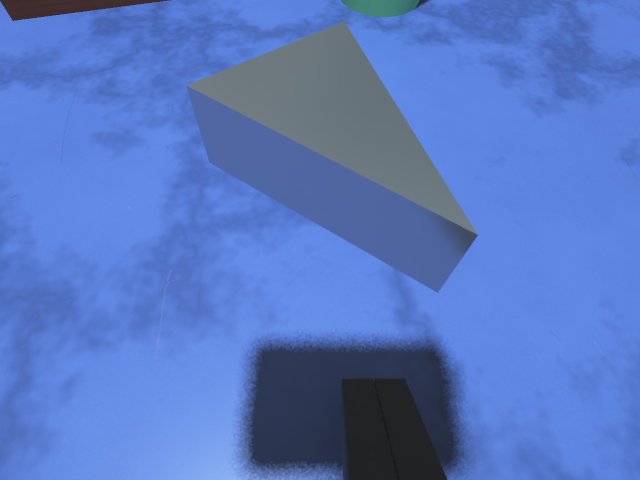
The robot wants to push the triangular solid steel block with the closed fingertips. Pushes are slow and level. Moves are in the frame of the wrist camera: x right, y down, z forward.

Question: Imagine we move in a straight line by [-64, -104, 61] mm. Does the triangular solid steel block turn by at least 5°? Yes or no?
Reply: Yes

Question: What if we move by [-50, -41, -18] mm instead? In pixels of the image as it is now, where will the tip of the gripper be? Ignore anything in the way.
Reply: [187, 266]
